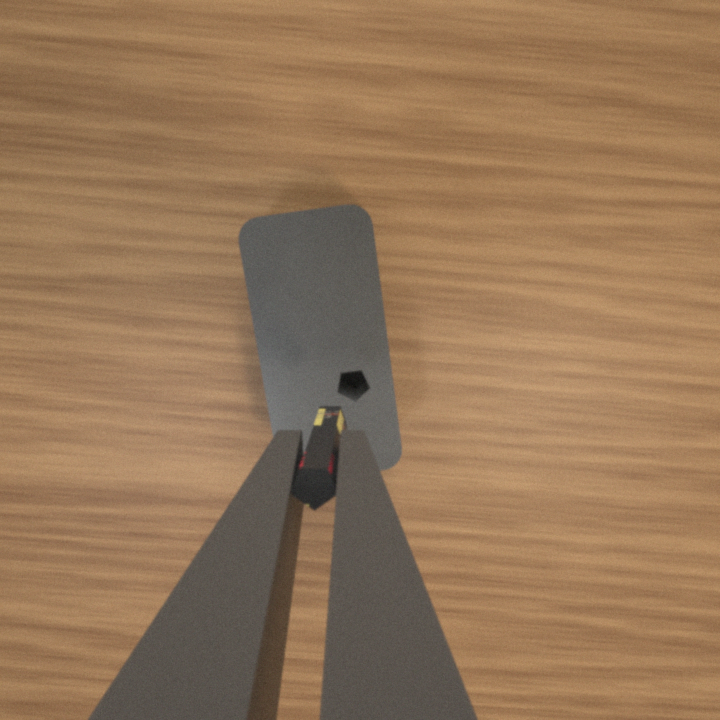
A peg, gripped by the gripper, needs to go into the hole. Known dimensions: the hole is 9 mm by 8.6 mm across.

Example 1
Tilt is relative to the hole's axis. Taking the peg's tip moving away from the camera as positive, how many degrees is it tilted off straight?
3°
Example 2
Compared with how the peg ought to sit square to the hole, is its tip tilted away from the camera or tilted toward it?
Away from the camera
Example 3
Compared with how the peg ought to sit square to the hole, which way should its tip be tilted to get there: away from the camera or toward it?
Toward it
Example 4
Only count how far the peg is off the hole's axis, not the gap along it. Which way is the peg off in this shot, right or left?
It's off to the left.
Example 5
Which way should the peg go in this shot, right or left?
It should go right.
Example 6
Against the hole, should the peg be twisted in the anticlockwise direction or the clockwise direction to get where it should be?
anticlockwise
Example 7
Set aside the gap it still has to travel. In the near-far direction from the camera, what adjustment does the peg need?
Move it nearer the camera.
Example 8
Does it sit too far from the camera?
Yes.
